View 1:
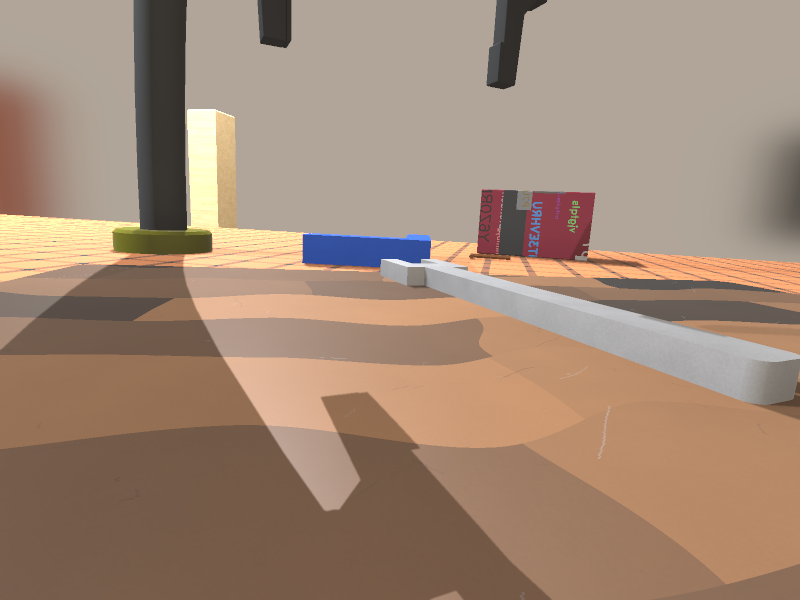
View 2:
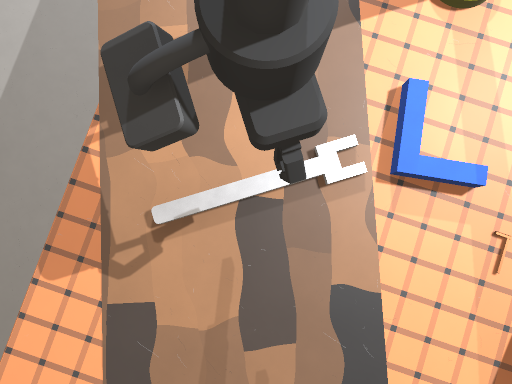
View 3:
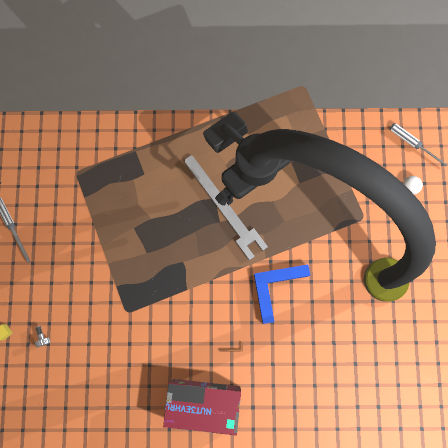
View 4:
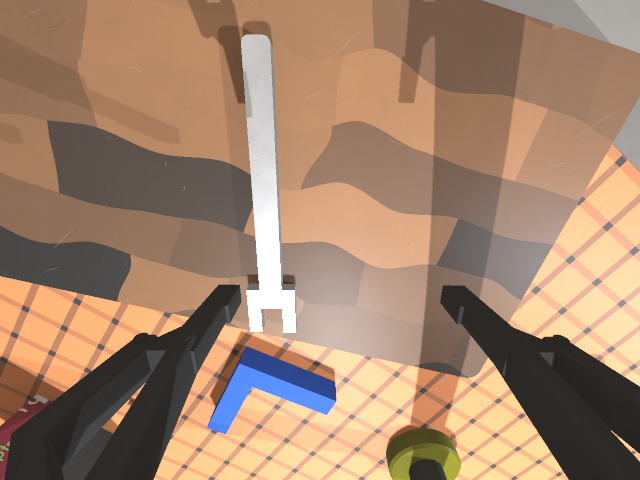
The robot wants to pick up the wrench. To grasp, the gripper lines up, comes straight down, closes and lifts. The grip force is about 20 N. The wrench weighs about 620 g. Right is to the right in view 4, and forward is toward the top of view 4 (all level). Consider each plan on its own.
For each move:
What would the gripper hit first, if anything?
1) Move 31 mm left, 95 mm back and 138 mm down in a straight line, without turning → The wrench
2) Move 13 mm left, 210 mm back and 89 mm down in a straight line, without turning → Nothing
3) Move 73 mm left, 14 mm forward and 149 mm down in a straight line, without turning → The table
